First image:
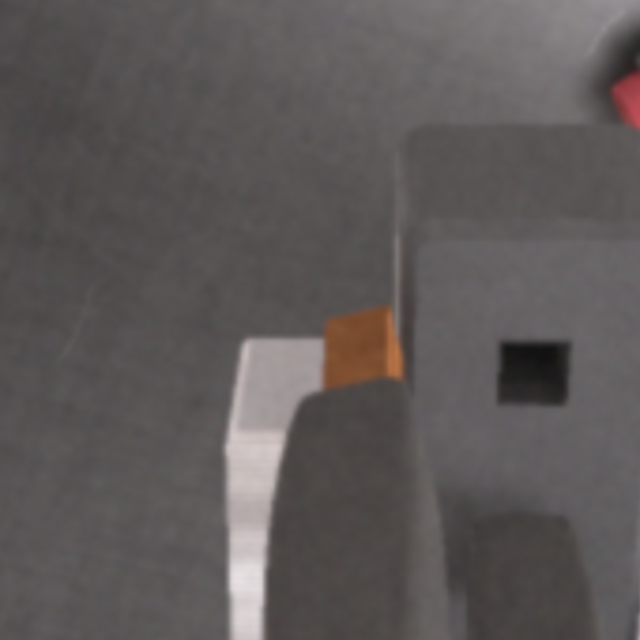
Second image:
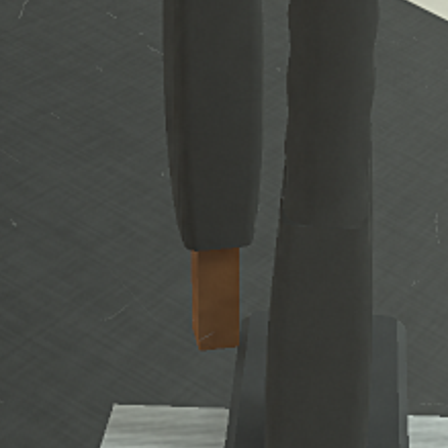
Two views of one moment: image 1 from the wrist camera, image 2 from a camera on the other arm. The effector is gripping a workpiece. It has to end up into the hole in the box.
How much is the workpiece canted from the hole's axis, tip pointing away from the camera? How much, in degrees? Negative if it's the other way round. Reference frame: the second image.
0
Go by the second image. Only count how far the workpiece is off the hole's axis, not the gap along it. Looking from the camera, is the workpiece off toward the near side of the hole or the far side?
Far side
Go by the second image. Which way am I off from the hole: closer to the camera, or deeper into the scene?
Deeper into the scene.
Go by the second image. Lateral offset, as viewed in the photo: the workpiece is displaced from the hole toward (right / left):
Left
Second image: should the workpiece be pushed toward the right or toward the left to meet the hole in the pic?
toward the right
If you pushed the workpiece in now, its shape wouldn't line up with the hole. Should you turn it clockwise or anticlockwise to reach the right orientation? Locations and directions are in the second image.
Turn it clockwise.
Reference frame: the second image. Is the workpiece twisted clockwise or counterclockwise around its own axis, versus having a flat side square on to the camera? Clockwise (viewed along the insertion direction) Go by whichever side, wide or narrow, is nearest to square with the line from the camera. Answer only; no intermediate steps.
counterclockwise
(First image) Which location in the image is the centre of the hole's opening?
[533, 373]
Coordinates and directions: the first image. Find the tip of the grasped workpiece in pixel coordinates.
[364, 340]
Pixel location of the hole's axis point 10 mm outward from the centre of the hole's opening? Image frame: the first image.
[543, 453]
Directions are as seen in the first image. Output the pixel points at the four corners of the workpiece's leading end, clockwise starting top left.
[325, 318], [388, 303], [403, 362], [341, 376]
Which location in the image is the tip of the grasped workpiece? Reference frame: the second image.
[215, 338]
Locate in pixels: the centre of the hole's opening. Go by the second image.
[321, 359]
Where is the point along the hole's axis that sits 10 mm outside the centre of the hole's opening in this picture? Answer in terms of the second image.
[324, 271]
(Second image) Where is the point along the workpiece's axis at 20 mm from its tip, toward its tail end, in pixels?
[213, 156]
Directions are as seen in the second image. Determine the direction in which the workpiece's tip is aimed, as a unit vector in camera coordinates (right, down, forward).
[-0.06, 0.86, 0.50]
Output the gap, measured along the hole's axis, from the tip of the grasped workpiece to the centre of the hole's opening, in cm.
0.0
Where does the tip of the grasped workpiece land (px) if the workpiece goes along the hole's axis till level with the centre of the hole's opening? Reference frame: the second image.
[215, 342]
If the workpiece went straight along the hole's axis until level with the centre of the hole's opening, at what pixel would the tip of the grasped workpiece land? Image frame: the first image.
[364, 337]
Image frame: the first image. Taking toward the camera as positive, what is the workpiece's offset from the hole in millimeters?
3 mm
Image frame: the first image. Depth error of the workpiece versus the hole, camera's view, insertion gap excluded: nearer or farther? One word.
nearer
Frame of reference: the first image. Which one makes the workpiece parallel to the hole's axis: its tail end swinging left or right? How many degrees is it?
1 degree right
